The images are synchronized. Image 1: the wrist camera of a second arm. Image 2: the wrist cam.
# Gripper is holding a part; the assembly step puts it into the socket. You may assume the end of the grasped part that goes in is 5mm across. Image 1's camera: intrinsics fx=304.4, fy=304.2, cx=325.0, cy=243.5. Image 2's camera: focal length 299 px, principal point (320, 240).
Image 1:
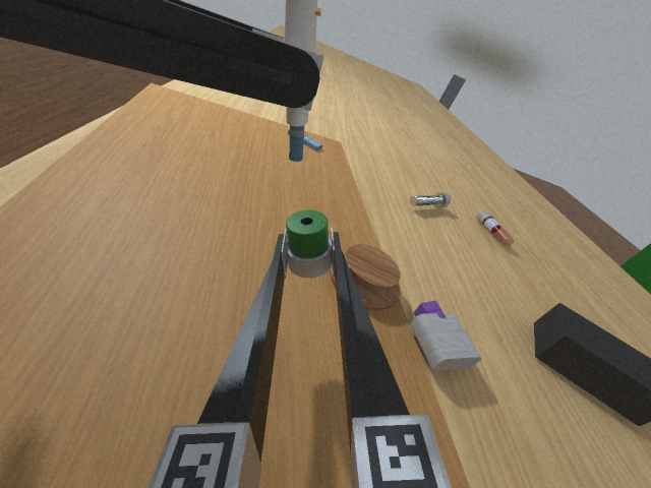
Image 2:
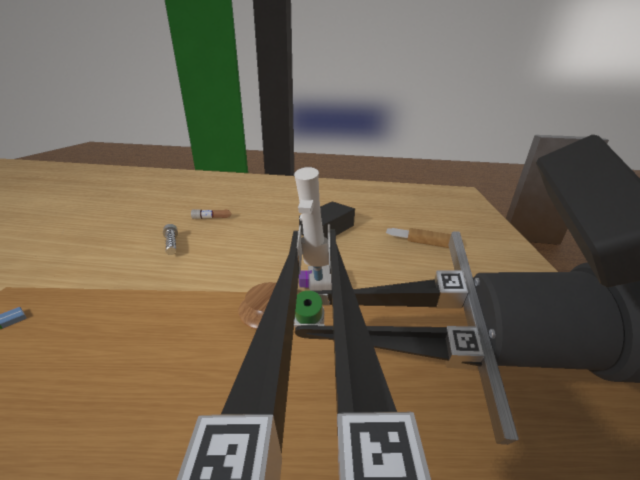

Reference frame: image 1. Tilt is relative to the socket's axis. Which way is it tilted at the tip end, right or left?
left
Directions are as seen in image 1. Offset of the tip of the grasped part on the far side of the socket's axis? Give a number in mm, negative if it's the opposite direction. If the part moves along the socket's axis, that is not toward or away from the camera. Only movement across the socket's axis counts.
-7.5
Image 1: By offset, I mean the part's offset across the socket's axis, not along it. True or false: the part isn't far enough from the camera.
True
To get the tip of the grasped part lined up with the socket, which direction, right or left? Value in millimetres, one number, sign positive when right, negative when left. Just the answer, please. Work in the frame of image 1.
2.1
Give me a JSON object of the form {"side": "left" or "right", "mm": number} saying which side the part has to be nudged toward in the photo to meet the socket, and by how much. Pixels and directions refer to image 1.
{"side": "right", "mm": 2.1}
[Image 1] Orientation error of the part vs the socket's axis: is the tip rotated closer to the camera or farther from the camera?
Closer
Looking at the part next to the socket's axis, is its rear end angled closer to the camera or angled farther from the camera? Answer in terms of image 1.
Farther
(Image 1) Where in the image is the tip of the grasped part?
(295, 159)
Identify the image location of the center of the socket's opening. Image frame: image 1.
(306, 221)
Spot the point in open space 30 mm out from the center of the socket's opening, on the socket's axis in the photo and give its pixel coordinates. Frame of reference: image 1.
(301, 157)
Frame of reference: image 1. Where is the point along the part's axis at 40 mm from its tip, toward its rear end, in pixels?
(300, 22)
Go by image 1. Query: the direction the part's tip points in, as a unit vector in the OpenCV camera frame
[-0.09, 0.81, 0.57]
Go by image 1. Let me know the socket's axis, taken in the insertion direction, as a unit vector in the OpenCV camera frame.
[0.03, 0.77, 0.64]
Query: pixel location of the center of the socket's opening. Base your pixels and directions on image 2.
(307, 302)
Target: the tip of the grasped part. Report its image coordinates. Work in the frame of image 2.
(318, 277)
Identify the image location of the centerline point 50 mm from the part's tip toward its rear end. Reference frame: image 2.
(310, 204)
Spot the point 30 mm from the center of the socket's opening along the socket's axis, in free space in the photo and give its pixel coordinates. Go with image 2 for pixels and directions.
(305, 277)
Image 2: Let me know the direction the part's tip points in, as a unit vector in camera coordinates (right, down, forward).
[0.07, 0.74, 0.67]
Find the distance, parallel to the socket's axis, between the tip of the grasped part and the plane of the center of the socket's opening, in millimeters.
33.0 mm
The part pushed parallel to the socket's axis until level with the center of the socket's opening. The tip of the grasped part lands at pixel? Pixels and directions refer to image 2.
(319, 305)
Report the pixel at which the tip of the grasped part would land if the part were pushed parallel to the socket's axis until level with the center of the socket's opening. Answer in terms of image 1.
(303, 231)
